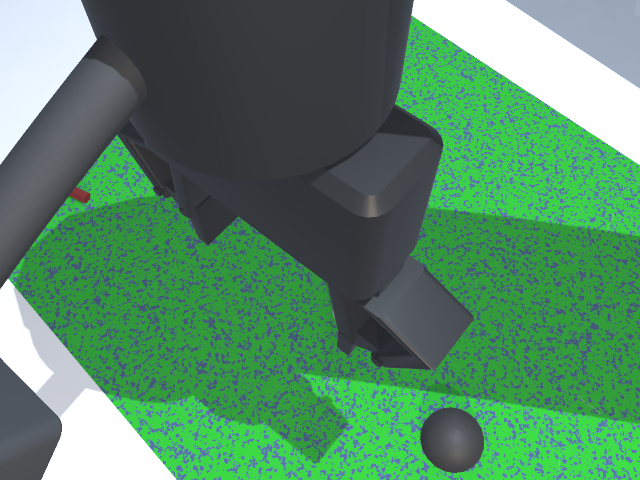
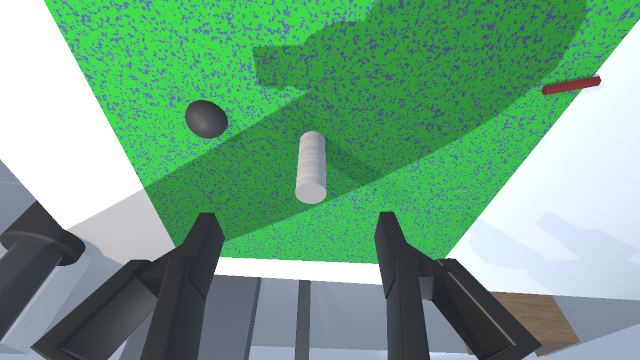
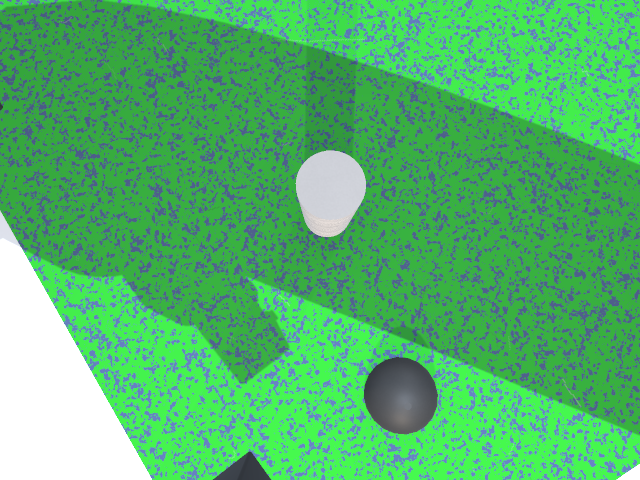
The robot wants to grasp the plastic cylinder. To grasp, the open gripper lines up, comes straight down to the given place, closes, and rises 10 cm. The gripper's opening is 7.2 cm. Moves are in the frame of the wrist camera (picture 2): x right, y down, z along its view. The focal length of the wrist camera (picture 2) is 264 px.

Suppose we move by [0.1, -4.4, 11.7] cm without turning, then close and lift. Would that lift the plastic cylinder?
Yes.

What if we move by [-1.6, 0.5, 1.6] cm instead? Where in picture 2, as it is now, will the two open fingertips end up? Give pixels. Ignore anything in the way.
[200, 230] and [338, 229]
